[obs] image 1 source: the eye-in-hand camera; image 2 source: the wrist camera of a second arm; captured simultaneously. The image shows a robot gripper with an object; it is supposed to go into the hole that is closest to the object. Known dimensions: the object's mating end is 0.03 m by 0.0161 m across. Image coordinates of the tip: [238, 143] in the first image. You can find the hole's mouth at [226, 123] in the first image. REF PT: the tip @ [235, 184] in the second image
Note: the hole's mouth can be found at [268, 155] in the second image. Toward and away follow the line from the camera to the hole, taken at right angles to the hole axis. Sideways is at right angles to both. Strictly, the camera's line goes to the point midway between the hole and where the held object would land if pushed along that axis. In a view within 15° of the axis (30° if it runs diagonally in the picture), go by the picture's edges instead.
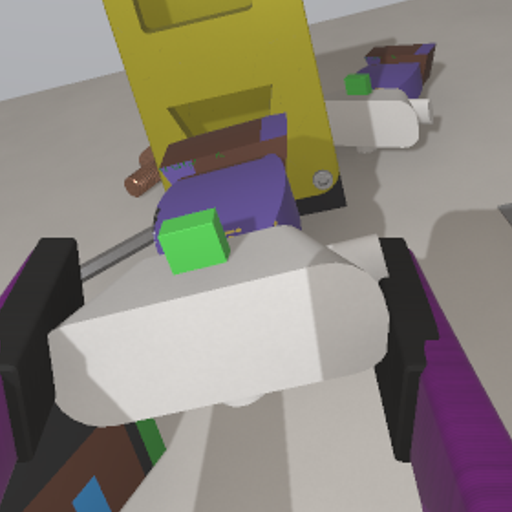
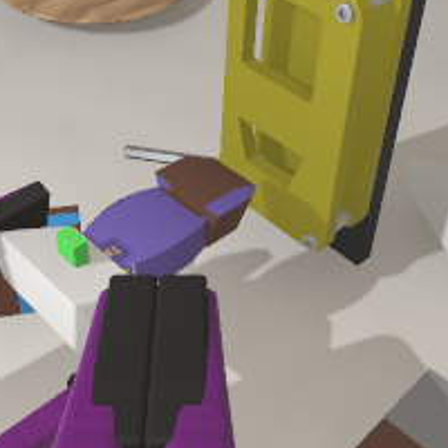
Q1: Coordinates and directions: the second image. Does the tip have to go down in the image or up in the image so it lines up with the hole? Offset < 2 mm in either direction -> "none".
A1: Up
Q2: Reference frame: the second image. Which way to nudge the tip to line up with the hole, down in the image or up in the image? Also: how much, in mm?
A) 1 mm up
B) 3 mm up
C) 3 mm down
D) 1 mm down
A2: B
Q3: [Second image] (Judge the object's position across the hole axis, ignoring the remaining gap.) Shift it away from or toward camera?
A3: Away
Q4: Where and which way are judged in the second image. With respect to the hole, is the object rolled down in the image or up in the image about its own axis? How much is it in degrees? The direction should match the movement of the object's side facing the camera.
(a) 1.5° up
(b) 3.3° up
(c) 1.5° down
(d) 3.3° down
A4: b
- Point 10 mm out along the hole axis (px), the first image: [224, 136]
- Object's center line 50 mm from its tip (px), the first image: [224, 252]
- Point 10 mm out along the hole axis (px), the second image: [248, 167]
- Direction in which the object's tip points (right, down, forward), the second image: [0.74, -0.36, 0.57]
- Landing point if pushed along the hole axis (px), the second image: [278, 157]
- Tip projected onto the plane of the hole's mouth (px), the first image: [241, 112]
